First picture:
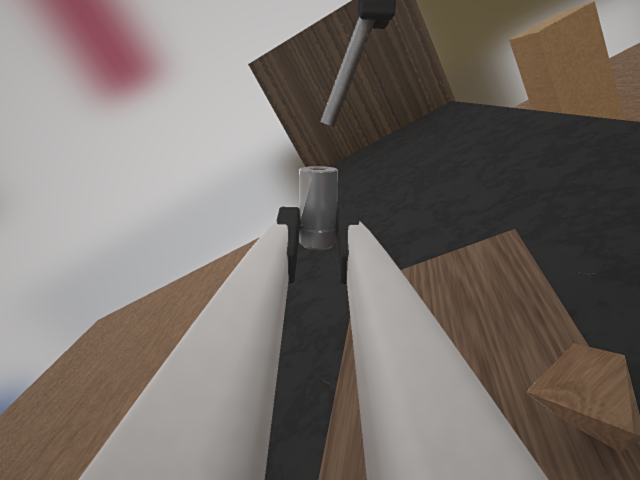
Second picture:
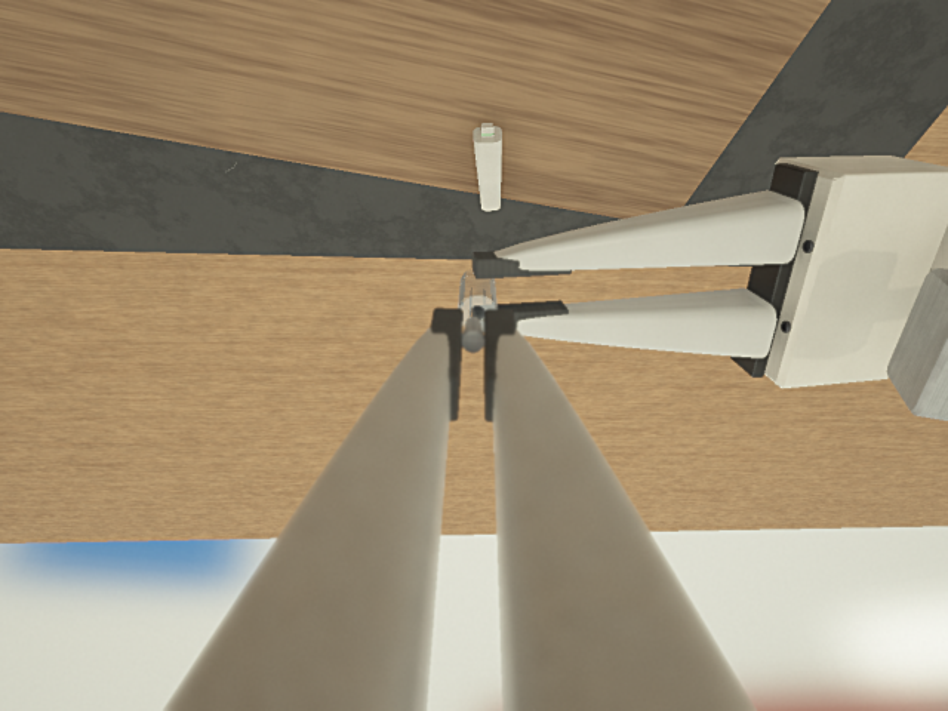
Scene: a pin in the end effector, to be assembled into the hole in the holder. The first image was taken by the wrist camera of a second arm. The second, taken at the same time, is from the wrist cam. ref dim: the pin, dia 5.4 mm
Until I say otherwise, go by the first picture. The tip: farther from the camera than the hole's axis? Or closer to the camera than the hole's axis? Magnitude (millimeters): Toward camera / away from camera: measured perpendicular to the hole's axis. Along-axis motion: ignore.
Farther, 1.4 mm
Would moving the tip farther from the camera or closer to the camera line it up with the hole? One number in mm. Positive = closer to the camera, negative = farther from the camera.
1.4
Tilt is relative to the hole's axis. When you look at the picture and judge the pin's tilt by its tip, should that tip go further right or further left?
The tip should go further right.
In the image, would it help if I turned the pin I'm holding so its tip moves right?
Yes
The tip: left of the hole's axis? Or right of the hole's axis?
Right
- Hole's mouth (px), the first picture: x=318, y=168
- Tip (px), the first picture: x=327, y=124
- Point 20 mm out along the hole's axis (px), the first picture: x=319, y=111
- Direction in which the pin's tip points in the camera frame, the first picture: [-0.36, 0.89, 0.28]
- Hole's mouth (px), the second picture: x=477, y=313
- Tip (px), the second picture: x=473, y=325
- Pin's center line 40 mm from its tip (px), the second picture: x=473, y=338
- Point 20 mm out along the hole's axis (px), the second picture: x=477, y=339
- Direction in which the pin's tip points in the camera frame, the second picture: [-0.02, -0.12, 0.99]
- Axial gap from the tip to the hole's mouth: 15.7 mm
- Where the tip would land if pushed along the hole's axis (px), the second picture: x=473, y=305
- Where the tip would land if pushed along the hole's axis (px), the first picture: x=326, y=168
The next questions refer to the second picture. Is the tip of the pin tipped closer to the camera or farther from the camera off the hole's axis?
Farther
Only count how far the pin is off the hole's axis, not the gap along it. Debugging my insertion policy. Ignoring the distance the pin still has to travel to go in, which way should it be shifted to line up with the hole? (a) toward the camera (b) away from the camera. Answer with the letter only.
b
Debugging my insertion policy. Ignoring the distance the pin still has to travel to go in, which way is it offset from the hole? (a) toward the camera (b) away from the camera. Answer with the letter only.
a
